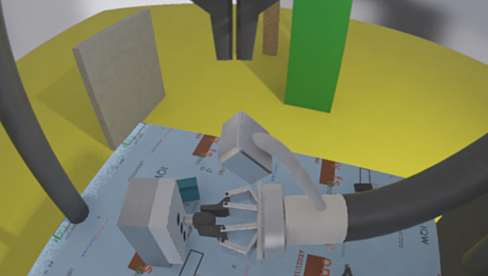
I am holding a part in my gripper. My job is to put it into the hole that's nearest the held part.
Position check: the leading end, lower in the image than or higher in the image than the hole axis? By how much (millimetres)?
1 mm lower
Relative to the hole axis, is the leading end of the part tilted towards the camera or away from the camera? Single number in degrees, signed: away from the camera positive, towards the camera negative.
4
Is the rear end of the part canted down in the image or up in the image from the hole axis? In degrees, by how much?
1° down
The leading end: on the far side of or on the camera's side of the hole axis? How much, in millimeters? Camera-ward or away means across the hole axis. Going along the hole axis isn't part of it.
Unclear from this view: somewhere between 10 mm to the camera's side and 13 mm to the far side. I'd look again from closer, or from another side.
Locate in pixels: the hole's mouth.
(178, 219)
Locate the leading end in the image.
(184, 220)
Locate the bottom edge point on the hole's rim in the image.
(178, 225)
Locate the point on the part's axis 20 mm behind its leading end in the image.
(200, 220)
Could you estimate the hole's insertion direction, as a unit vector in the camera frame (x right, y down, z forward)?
[-1.00, 0.01, 0.04]
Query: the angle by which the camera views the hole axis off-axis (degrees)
77
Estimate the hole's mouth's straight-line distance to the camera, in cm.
32.5 cm
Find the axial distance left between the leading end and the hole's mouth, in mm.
7
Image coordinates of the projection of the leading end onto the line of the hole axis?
(184, 219)
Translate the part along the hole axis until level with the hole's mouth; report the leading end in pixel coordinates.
(178, 219)
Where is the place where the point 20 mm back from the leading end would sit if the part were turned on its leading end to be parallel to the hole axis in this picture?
(200, 220)
